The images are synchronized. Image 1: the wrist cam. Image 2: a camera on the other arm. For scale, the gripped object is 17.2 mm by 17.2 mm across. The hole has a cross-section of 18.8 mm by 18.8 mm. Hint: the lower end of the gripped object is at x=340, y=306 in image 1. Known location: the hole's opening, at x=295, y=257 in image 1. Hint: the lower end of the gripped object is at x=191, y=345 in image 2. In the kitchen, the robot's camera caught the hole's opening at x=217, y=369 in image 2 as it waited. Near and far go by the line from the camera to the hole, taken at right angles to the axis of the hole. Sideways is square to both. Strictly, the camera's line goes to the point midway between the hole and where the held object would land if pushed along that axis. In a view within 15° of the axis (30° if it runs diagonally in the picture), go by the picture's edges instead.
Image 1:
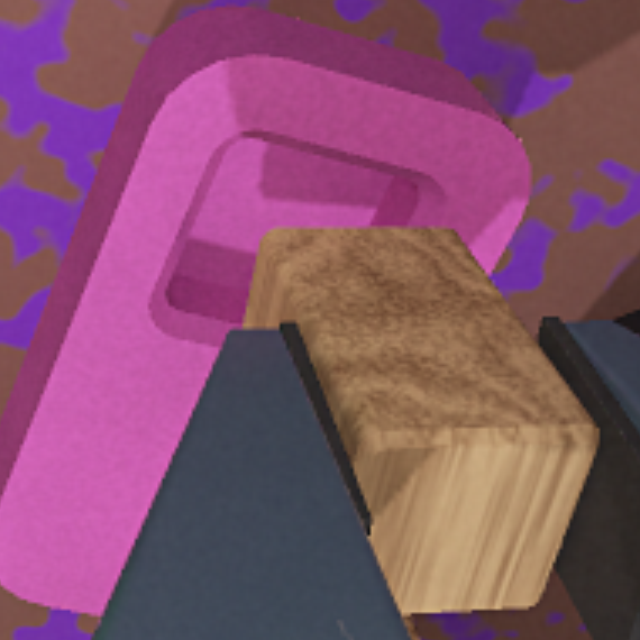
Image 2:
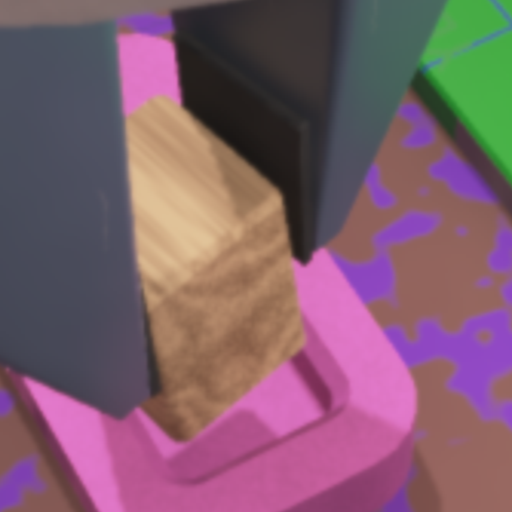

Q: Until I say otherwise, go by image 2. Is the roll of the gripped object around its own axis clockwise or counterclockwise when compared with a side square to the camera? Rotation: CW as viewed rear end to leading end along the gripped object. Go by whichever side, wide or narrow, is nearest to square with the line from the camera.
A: counterclockwise

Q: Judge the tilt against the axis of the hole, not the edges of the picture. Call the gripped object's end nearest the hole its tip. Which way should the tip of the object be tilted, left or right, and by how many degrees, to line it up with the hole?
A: Left, 4 degrees

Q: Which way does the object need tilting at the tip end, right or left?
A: Left

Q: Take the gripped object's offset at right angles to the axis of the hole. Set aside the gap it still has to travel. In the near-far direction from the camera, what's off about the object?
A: It's too near the camera.

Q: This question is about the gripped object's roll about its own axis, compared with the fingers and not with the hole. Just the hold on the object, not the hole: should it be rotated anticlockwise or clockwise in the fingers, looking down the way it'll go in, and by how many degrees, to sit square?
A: Anticlockwise, 4°

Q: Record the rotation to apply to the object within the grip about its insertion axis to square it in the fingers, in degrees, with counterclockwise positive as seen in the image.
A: +4°

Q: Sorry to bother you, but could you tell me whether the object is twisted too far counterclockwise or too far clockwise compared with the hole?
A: Counterclockwise
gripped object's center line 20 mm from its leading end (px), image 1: x=432, y=480
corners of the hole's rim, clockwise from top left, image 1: x=237, y=143, x=434, y=195, x=348, y=360, x=161, y=317
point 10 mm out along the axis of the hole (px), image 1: x=324, y=326
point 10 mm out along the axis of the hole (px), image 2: x=211, y=314
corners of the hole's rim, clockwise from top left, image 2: x=97, y=341, x=254, y=267, x=341, y=397, x=179, y=477
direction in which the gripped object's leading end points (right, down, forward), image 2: [0.10, 0.40, 0.91]
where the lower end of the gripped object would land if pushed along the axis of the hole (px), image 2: x=196, y=379
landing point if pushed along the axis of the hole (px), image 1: x=321, y=264
